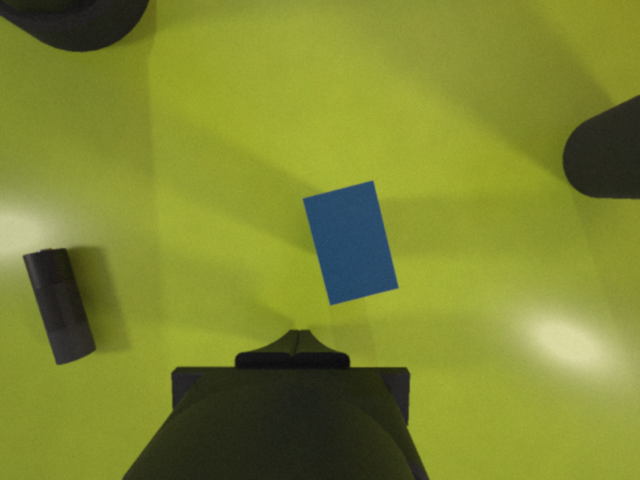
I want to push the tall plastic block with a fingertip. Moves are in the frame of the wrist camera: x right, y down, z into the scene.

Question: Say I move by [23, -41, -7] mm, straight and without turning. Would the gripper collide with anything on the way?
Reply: Yes.
